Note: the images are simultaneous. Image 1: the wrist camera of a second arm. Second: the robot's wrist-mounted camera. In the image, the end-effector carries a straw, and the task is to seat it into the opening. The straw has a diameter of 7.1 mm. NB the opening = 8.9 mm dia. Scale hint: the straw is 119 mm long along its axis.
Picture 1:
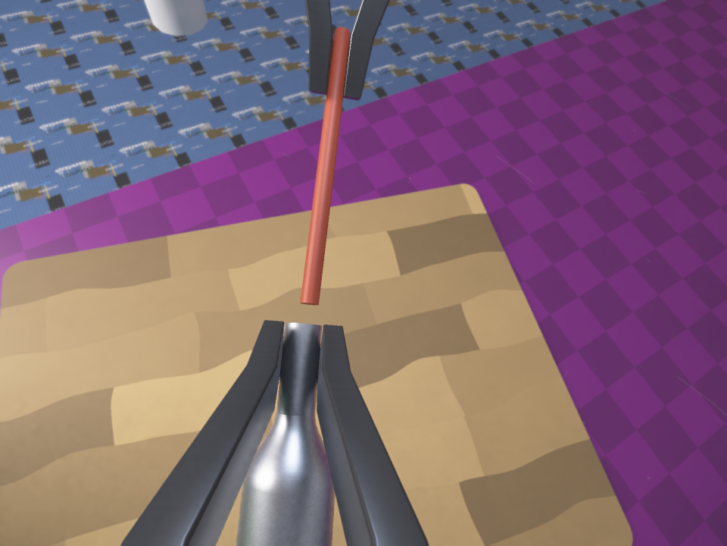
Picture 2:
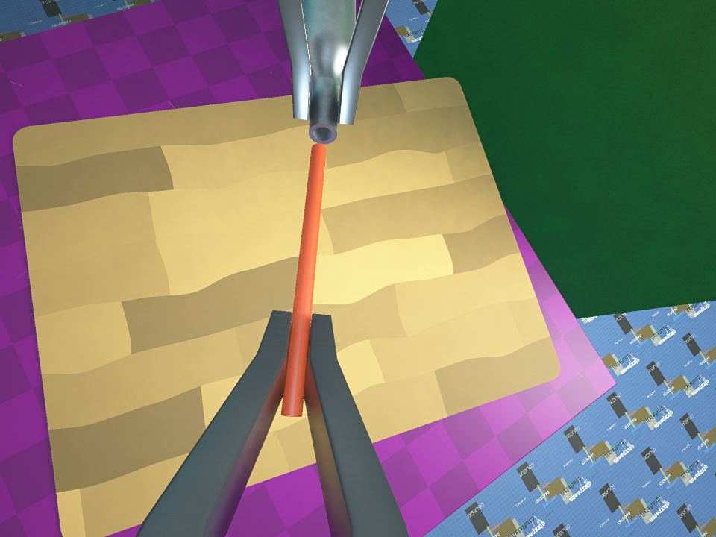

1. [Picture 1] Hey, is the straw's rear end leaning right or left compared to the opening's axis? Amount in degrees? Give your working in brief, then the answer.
Tip at (309, 303)
50 mm back along its center line: (324, 180)
If it were straight, that would be at (319, 181)
The difference has a component of 4.7 px right
At about 2.49 px/mm, that's 4.7 / 2.49 = 1.9 mm
Its rear end leans asin(1.9 / 50) = 2° that way, so its tip points left
So: 2 degrees right
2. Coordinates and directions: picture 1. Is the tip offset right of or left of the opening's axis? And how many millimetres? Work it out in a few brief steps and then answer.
Tip at (309, 303), opening at (303, 324)
Gap along the axis ≈ 8.1 mm
Pushed straight in, it lands at (307, 325)
Its miss has a component of 4.1 px right
Scale that way ≈ 2.7 px/mm
Offset = 4.1 / 2.7 = 1.5 mm
So: 1.5 mm right
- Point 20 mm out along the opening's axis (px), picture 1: (308, 272)
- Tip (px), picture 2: (318, 149)
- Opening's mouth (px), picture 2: (322, 134)
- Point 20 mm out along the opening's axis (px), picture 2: (321, 167)
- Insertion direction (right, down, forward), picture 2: [0.00, -0.90, 0.43]
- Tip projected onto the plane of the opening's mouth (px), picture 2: (319, 136)
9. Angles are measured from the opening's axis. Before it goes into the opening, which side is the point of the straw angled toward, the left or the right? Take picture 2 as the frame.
It's angled toward the right.
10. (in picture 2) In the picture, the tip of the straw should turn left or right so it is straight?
left
